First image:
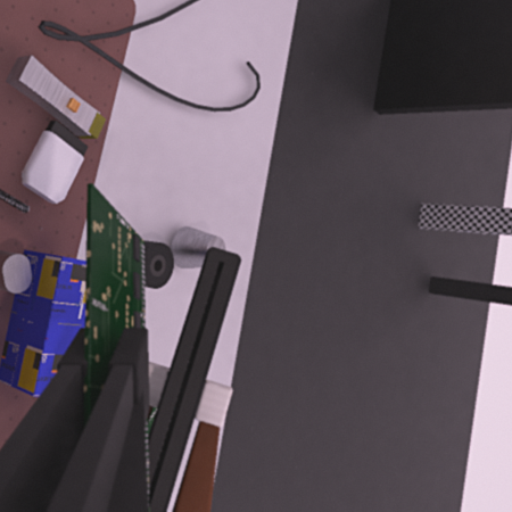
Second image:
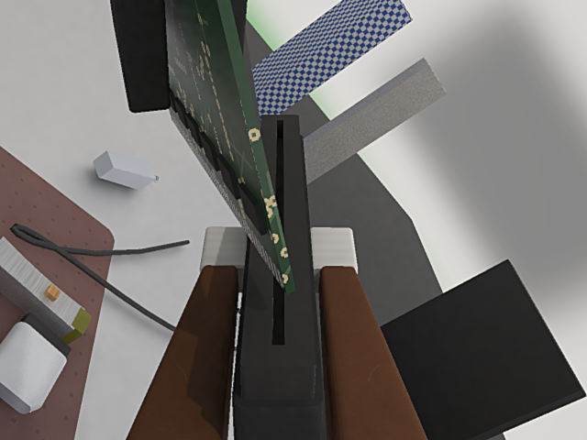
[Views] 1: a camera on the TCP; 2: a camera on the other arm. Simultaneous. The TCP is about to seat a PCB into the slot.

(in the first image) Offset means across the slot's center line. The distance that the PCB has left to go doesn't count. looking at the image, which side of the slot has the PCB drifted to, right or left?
left

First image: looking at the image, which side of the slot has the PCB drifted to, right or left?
left

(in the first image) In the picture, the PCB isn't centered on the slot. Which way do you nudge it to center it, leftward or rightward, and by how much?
Rightward, 13.7 mm

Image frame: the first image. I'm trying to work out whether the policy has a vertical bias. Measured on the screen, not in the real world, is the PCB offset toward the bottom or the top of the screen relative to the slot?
Top

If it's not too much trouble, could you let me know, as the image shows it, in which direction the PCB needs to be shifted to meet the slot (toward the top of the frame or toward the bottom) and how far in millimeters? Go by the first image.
Toward the bottom of the frame, 6.0 mm

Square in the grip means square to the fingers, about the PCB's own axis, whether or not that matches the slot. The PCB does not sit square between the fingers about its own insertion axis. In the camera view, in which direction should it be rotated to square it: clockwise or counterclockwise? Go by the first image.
Clockwise

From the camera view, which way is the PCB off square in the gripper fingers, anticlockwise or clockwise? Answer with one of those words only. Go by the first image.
anticlockwise

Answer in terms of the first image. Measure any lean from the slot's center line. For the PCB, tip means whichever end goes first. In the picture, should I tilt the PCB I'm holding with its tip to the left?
Yes

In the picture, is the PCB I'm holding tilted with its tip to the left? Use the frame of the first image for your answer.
No

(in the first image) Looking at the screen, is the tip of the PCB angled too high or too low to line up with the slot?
Too low

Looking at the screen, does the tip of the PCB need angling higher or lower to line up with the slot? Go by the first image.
Higher

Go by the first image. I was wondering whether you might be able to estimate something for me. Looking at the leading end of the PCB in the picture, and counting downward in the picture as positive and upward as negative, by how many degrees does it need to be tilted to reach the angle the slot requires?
-2.8°

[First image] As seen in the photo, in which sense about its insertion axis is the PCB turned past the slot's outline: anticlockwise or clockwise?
anticlockwise

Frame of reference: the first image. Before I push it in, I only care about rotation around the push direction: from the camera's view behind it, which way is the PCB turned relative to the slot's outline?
Counterclockwise
